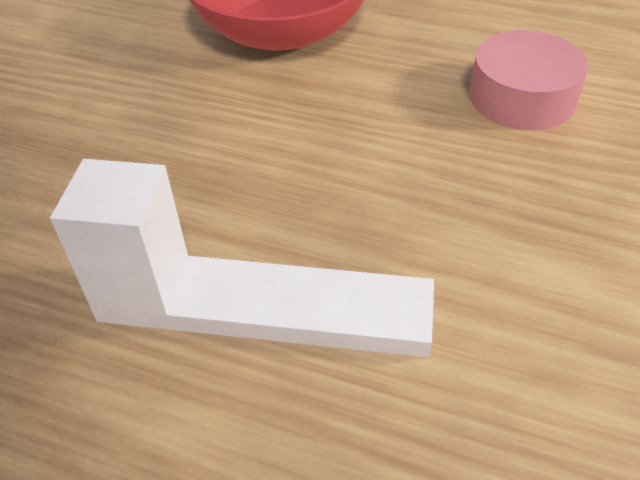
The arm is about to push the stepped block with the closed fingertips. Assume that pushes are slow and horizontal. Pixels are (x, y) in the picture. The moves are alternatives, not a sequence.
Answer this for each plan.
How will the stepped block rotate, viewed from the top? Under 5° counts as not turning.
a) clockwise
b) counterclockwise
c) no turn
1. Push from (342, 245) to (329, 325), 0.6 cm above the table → a
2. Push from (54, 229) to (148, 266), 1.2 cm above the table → c
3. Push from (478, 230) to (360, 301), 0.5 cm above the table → a
